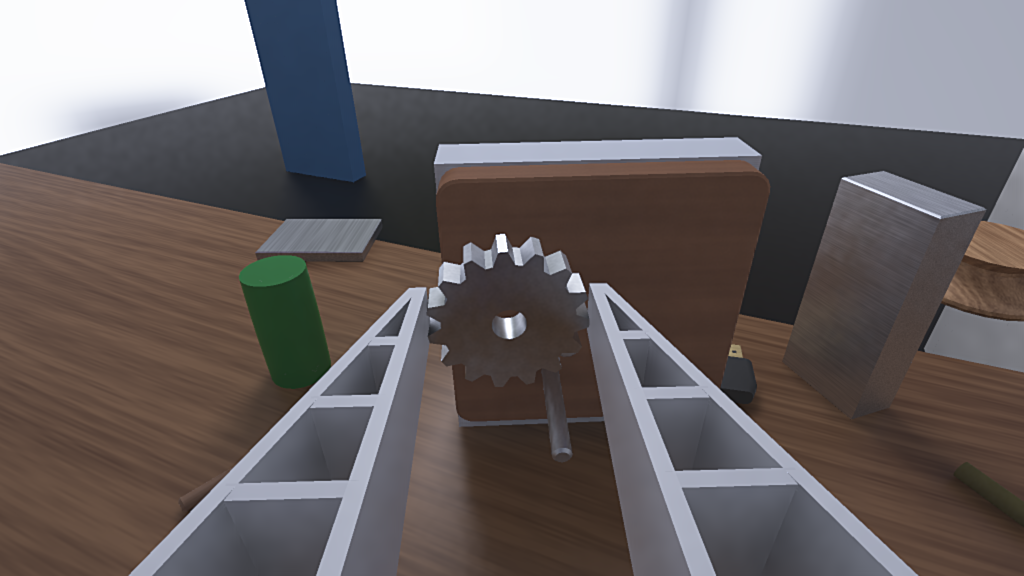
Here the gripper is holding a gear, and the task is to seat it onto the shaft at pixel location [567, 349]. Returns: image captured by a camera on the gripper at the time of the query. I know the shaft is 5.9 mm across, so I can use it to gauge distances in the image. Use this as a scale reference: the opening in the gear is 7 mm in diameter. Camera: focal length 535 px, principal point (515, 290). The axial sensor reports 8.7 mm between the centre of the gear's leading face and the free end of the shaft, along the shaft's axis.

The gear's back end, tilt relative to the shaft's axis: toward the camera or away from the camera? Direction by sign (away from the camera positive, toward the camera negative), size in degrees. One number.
0
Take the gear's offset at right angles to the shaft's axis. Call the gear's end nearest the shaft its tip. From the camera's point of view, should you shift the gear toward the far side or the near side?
The far side
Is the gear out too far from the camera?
No
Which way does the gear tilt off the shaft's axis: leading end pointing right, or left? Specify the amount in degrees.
Left, 3 degrees
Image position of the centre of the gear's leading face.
(506, 304)
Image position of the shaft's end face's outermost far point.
(568, 356)
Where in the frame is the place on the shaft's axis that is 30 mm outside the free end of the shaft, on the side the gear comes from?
(586, 443)
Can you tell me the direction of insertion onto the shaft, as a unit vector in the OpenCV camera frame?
[-0.04, -0.53, 0.85]
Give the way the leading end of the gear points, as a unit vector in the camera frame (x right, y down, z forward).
[-0.08, -0.52, 0.85]
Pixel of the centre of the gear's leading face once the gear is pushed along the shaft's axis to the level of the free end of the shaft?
(505, 283)
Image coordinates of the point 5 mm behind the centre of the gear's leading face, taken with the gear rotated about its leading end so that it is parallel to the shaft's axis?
(507, 318)
